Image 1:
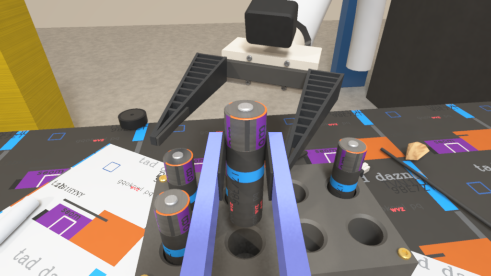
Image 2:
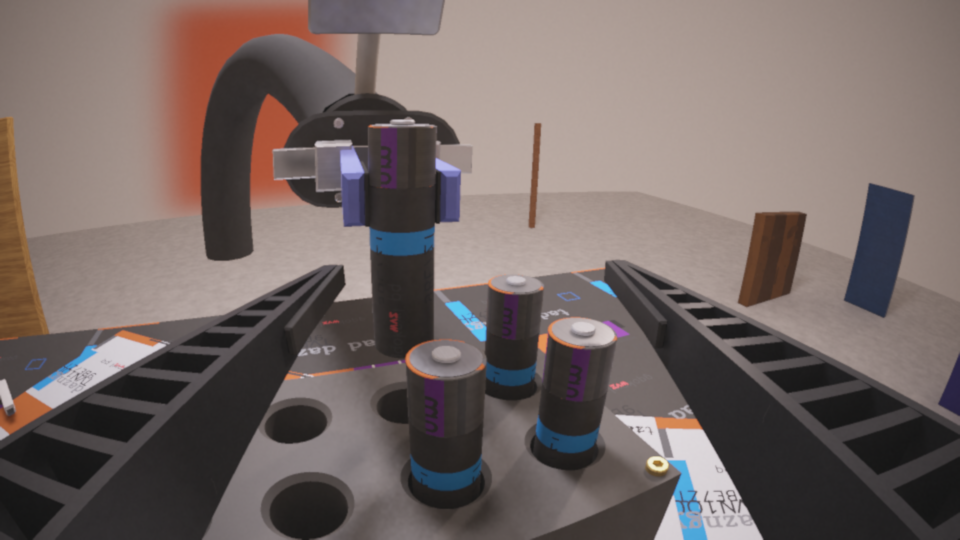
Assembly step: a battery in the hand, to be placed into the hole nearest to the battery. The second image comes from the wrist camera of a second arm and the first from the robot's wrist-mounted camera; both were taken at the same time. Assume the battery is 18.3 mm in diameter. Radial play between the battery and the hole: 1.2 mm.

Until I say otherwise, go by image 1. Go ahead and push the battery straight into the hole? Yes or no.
Yes. It's lined up and straight, so guide it straight in.
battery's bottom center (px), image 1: (245,214)
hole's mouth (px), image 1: (245,240)
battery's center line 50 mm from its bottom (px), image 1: (245,138)
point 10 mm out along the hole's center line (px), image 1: (245,229)
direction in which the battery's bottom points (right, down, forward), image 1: [0.00, 0.84, 0.54]
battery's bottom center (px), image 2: (404,344)
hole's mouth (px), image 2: (407,401)
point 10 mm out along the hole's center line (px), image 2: (406,375)
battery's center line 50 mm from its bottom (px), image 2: (401,180)
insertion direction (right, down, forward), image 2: [-0.04, 0.95, 0.32]
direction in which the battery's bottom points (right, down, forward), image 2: [-0.04, 0.94, 0.33]
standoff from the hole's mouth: 21.9 mm
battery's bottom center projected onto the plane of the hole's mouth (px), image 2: (407,402)
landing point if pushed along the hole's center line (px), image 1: (245,239)
